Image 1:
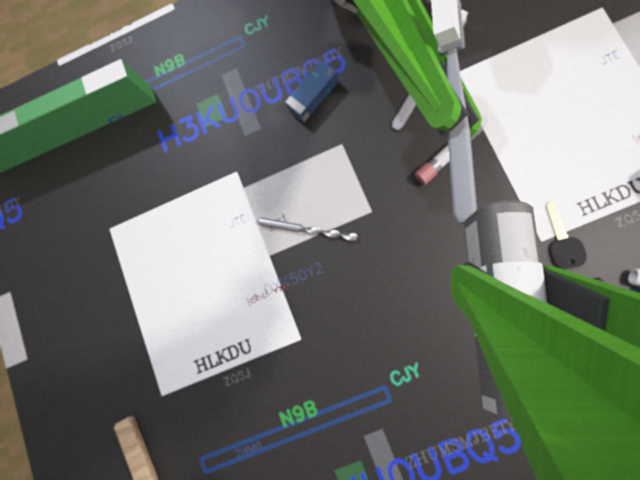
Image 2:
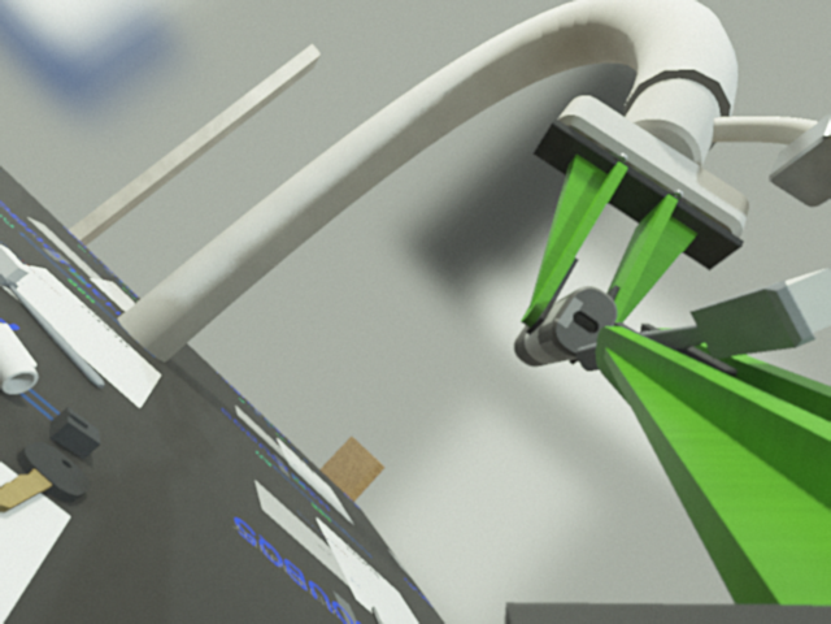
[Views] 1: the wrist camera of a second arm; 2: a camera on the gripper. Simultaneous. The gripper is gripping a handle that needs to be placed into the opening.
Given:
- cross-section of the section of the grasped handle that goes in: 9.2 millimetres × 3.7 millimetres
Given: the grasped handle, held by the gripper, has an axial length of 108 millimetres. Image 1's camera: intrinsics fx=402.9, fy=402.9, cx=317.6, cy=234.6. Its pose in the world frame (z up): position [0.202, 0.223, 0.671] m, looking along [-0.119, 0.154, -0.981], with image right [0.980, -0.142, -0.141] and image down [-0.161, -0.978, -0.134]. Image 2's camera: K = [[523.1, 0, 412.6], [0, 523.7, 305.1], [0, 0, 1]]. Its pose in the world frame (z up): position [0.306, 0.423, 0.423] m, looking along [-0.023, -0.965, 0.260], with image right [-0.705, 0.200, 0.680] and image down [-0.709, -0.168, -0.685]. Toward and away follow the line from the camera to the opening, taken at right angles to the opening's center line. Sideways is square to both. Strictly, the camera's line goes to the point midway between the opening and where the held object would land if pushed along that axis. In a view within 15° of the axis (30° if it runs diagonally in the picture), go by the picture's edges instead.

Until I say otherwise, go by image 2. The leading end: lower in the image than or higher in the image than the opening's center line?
Lower
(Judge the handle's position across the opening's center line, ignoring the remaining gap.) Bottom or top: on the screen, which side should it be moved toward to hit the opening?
top
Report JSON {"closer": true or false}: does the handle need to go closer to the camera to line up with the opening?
{"closer": false}
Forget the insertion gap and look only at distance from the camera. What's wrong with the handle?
Too close to the camera.
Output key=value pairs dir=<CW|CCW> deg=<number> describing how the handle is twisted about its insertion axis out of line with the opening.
dir=CW deg=33
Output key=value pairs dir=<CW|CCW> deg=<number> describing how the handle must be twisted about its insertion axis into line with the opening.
dir=CCW deg=33
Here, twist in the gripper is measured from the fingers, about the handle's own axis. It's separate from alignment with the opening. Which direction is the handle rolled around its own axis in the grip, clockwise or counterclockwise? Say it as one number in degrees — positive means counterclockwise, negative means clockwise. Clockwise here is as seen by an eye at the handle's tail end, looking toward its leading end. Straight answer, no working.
+23
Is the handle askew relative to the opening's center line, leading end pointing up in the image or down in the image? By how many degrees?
Down, 1 degree
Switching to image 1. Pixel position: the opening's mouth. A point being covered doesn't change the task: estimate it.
(495, 212)
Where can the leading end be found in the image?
(465, 222)
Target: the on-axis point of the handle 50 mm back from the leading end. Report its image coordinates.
(456, 113)
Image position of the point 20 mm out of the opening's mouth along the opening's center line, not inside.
(489, 163)
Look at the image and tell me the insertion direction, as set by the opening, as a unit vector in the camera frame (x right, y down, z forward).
[0.00, 0.97, -0.26]
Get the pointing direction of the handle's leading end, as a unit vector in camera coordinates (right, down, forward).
[-0.01, 0.97, -0.26]
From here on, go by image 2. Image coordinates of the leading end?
(581, 360)
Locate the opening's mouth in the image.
(585, 322)
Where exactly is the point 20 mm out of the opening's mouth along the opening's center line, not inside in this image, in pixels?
(606, 313)
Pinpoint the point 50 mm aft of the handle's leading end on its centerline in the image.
(641, 347)
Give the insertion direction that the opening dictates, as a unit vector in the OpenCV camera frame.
[-0.02, 0.17, 0.99]
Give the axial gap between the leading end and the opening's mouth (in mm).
0.2 mm
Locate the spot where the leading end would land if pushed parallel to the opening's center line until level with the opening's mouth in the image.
(581, 360)
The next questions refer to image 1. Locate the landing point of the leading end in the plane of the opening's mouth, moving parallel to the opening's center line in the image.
(465, 222)
